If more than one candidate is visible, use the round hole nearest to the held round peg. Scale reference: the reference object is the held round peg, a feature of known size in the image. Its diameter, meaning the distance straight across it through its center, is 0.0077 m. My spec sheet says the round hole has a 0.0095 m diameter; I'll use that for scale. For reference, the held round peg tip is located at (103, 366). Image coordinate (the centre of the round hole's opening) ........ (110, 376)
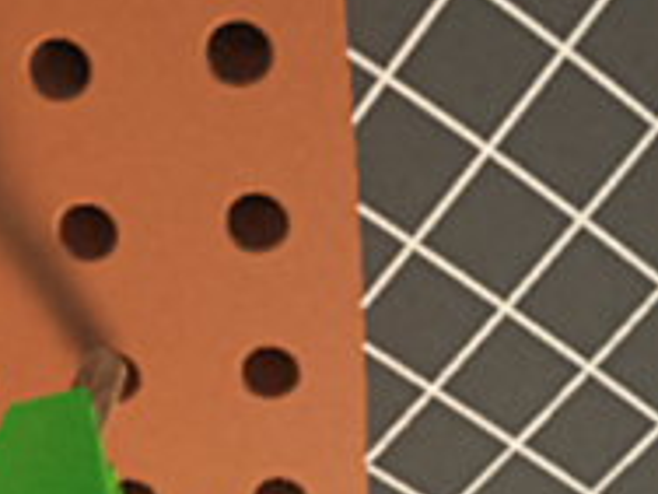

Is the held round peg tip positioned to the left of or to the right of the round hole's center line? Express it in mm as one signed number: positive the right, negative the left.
-1.7

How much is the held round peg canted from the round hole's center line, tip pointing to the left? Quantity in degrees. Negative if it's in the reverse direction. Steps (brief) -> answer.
Tip at (103, 366)
10 mm back along its center line: (91, 399)
If it were straight, that would be at (91, 399)
The difference has a component of 0.0 px to the left
At about 6.33 px/mm, that's 0.0 / 6.33 = 0.0 mm
Its rear end leans asin(0.0 / 10) = 0° that way
Answer: 0

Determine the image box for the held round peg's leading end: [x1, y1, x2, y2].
[84, 349, 122, 383]

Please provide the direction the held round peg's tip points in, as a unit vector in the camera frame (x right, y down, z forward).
[0.19, -0.49, 0.85]

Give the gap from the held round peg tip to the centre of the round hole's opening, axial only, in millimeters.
1.2 mm

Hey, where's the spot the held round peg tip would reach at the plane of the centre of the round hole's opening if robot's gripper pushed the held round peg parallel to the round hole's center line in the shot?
(104, 363)

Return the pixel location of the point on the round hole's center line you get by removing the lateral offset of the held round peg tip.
(109, 380)

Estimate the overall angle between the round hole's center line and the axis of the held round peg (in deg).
0°
